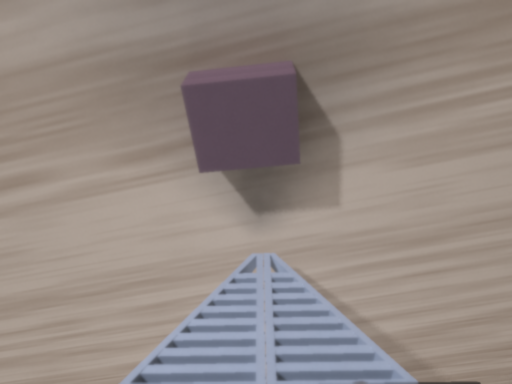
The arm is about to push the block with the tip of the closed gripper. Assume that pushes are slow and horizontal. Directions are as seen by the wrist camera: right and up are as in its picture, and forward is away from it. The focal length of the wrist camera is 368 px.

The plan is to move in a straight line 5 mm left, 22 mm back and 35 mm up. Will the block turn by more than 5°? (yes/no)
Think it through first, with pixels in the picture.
The push goes from (263, 258) to (248, 142).
In the picture, it goes mostly up.
The center of mass is at (244, 117).
The push's line passes through the center of mass.
Pushing up, through the center of mass, slides it with almost no turn.
Answer: no

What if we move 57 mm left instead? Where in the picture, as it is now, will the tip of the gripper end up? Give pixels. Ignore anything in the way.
(91, 258)

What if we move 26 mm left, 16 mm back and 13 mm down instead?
(174, 313)

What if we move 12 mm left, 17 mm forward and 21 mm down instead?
(230, 307)
